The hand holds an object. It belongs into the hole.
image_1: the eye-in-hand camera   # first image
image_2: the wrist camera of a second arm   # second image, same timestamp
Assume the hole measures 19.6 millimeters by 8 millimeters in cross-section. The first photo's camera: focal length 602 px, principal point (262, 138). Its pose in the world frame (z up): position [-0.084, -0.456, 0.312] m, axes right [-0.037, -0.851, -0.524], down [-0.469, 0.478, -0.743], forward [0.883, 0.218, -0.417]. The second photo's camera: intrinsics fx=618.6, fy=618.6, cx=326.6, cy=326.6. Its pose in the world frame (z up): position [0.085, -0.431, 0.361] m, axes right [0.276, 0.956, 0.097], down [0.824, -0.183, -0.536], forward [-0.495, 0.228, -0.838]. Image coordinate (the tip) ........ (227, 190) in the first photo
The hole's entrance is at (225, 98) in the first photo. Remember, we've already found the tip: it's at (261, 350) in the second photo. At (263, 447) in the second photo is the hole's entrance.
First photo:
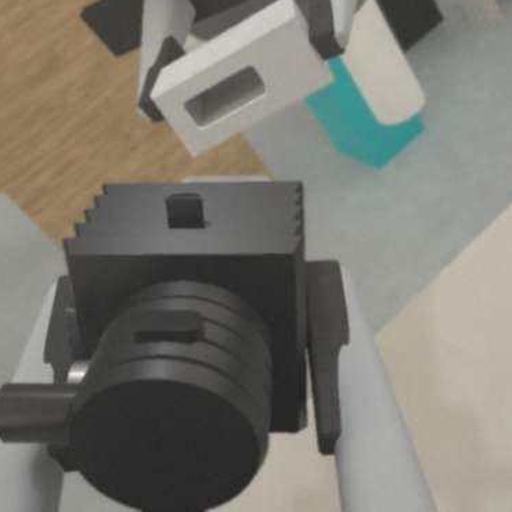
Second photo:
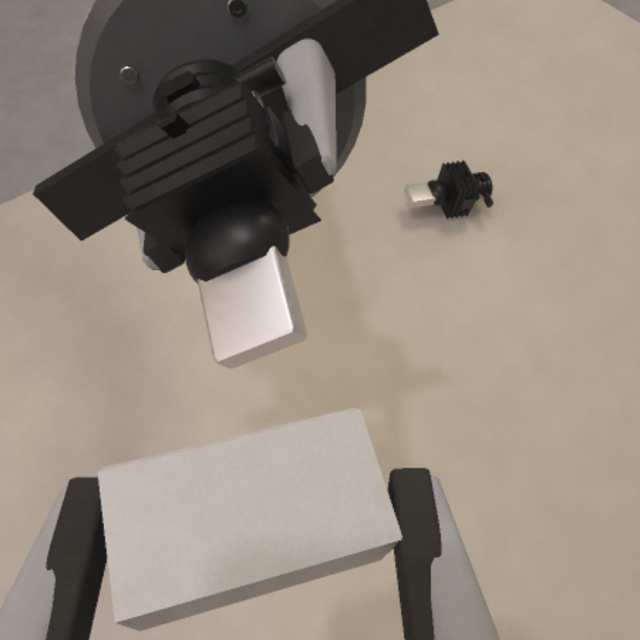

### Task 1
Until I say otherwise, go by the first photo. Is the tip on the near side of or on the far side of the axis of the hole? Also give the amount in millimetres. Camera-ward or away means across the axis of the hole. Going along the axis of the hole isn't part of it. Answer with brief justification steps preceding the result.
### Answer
The first photo: tip at (227, 190), hole at (225, 98)
The second photo: tip at (261, 350), hole at (263, 447)
Let g be the gap along the axis, d the offset away from the first photo's camera, and s the offset to the right in the first photo
s ≈ 2.7 mm
In the first photo it looks 19.3 mm out along the axis: 0.36 g + 0.93 d - 0.02 s = 19.3
In the second photo it looks 18.3 mm out along the axis: 0.95 g - 0.25 d - 0.16 s = 18.3
Solving: g = 22.9 mm, d = 12.0 mm
Answer: 12.0 mm to the far side
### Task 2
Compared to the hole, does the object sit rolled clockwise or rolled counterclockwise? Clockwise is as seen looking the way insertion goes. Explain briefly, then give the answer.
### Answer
Across its tip, its midline runs from (186, 190) to (269, 189)
Matched to the hole, that would run from (192, 208) to (263, 171)
So it's rolled about 28° clockwise
Answer: clockwise
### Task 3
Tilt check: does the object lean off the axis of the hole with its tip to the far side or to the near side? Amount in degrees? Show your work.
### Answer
If it were straight, the object would be seen about 30° from end-on
It's seen about 26° from end-on
Its back end leans 30 - 26 = 4° to the near side, so its tip points to the far side
Answer: 4° to the far side
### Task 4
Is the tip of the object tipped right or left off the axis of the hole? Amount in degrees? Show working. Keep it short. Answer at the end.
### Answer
Tip at (227, 190)
50 mm back along its center line: (189, 346)
If it were straight, that would be at (212, 372)
The difference has a component of 25.9 px left
At about 7.36 px/mm, that's 25.9 / 7.36 = 3.5 mm
Its back end leans asin(3.5 / 50) = 4° that way, so its tip points right
Answer: 4° right
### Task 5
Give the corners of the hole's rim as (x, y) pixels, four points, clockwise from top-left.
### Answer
(181, 104), (251, 64), (269, 91), (199, 130)
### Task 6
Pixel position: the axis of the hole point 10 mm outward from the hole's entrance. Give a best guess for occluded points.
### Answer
(223, 114)
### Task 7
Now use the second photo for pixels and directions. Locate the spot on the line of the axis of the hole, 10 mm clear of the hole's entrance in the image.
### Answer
(249, 392)
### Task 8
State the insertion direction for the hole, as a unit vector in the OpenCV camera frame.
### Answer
[0.27, 0.85, -0.44]
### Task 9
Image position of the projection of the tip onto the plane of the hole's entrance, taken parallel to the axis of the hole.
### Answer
(290, 459)
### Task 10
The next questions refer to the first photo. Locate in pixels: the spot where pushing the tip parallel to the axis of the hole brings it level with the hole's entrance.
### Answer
(231, 143)
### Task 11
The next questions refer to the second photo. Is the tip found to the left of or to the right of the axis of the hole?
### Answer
right
